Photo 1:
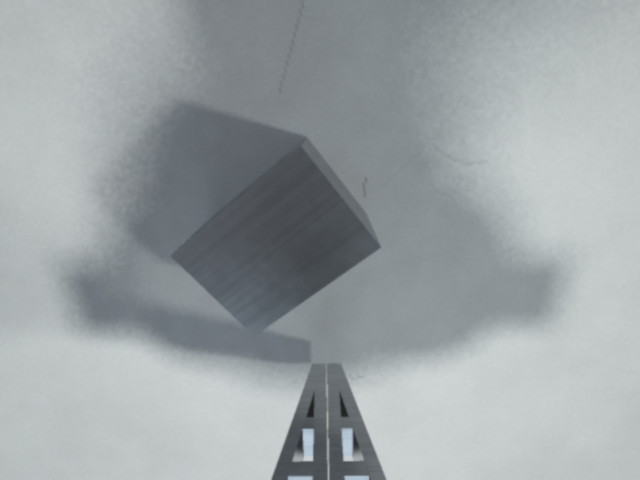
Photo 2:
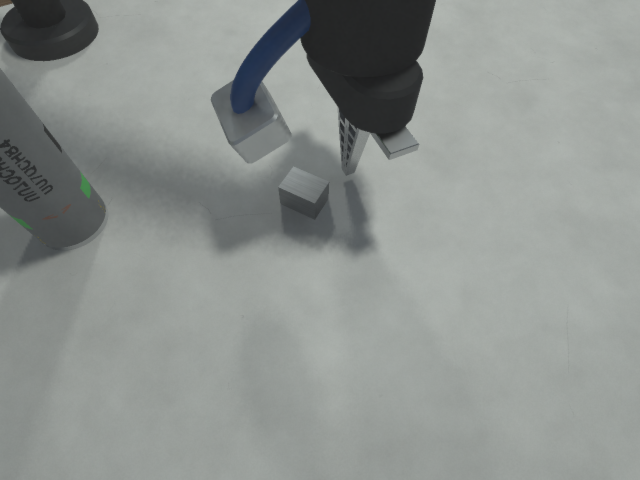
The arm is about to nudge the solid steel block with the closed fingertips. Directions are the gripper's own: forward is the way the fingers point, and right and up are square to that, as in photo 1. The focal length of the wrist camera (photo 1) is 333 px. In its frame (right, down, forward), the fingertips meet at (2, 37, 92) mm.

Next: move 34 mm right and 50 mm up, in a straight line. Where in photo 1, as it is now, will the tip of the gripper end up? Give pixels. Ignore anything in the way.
(478, 194)

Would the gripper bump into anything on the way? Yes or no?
No
